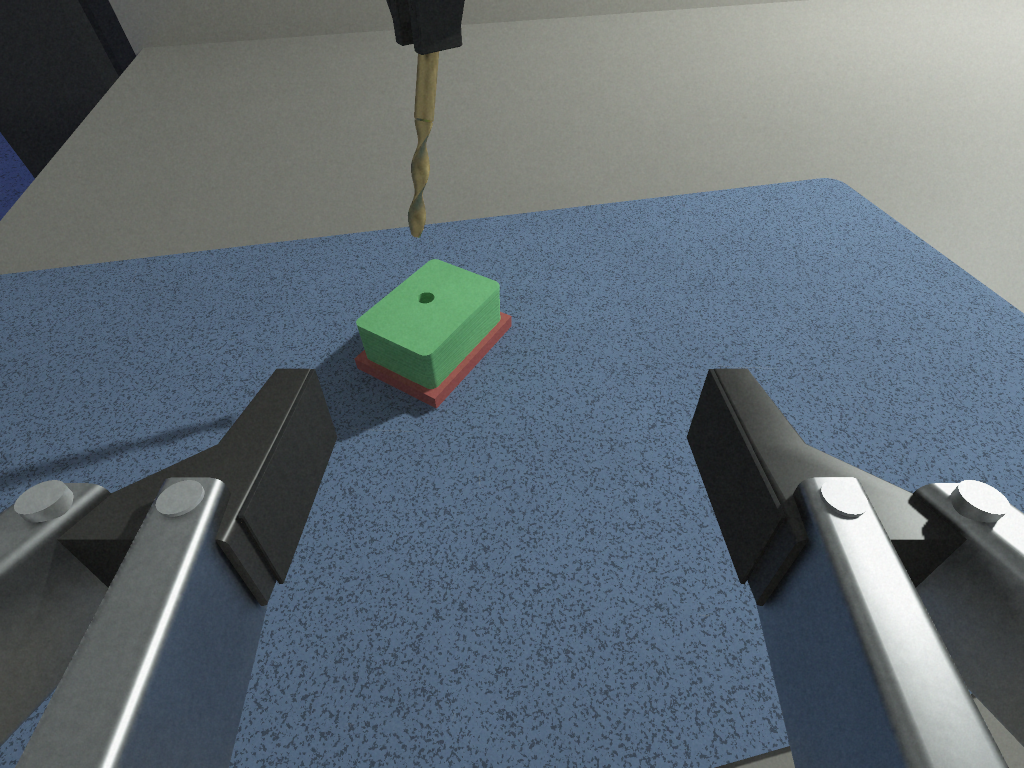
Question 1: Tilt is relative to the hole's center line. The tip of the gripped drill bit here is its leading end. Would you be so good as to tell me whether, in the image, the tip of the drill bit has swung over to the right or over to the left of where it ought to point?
It has swung 14° over to the left.
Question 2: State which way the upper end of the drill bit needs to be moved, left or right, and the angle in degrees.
Left, 14 degrees
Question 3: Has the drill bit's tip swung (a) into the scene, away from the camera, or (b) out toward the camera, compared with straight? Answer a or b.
b
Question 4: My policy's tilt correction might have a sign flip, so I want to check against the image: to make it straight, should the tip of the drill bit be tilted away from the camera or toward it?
The tip should be tilted away from the camera.
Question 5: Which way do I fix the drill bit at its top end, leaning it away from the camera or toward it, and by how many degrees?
Toward the camera, 18°
